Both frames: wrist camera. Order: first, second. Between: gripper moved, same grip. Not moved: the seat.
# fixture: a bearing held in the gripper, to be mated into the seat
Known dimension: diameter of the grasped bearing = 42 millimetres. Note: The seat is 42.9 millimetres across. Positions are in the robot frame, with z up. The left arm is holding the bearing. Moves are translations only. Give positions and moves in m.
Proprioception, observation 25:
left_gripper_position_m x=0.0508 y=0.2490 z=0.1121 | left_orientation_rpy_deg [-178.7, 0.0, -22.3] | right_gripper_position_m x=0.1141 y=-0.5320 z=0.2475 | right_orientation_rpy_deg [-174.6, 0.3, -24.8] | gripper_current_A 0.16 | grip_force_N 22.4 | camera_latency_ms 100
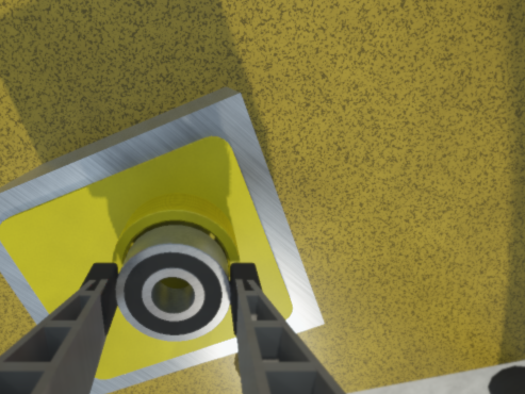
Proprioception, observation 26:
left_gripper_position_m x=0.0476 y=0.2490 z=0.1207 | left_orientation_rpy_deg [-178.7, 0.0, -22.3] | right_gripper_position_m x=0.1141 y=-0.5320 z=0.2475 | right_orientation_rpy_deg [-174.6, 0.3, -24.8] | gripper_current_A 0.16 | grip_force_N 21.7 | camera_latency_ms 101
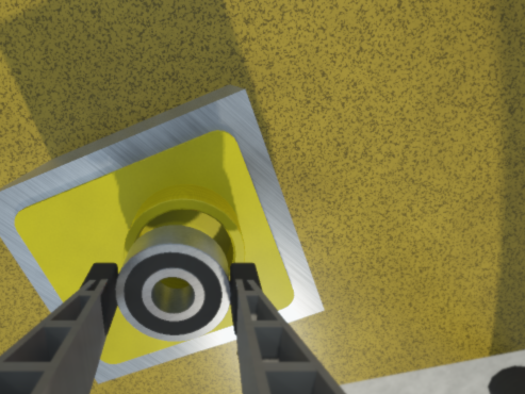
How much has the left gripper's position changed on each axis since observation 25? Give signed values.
x=-0.0032 y=0.0000 z=0.0086

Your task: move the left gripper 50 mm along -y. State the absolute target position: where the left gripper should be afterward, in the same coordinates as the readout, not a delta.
x=0.0476 y=0.1990 z=0.1207

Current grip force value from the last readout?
21.7 N
